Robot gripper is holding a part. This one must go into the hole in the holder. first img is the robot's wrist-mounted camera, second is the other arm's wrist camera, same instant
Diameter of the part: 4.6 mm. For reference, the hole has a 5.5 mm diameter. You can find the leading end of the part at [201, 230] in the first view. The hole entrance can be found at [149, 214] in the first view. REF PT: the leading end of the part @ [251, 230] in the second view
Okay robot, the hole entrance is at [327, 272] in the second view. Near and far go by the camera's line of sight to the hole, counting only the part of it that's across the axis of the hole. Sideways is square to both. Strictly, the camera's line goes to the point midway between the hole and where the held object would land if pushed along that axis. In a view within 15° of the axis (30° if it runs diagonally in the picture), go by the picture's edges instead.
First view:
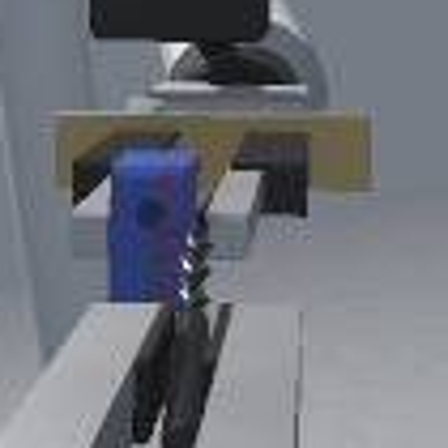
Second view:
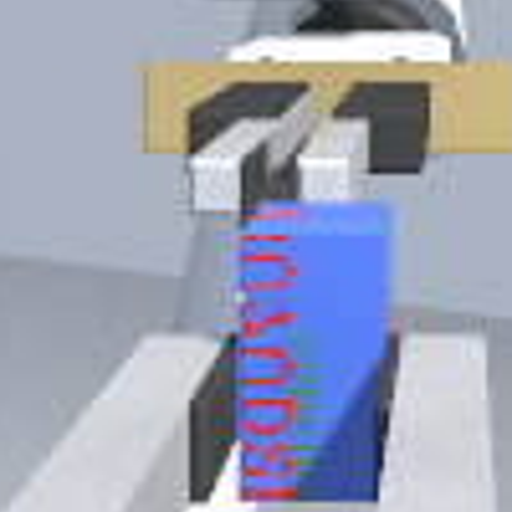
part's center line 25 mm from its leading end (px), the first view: [196, 284]
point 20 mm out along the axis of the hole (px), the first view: [129, 240]
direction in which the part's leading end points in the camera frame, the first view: [-0.07, -0.07, 0.99]
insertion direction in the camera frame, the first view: [0.01, 0.01, 1.00]
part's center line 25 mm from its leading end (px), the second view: [264, 207]
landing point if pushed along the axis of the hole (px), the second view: [226, 263]
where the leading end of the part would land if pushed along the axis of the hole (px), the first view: [212, 208]

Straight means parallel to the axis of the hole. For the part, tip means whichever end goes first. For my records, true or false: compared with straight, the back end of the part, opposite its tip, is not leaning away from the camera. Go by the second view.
False

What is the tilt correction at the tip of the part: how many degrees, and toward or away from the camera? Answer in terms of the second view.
7° away from the camera

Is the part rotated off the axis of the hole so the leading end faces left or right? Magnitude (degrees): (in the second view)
right, 2°

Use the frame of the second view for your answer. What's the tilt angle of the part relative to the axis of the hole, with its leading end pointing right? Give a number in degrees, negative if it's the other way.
2
